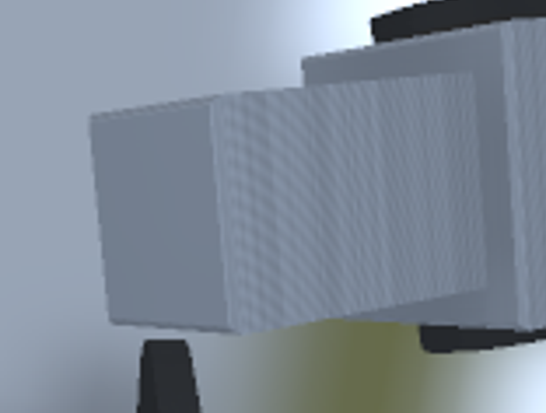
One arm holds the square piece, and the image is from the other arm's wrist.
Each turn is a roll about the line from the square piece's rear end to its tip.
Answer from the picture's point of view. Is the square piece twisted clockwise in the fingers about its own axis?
Yes

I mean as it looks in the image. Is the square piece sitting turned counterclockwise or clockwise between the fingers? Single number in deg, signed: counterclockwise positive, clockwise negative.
-5

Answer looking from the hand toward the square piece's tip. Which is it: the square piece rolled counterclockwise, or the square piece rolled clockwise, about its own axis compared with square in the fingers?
Counterclockwise

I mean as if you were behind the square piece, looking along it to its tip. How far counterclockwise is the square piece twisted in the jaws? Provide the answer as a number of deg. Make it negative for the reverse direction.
+5
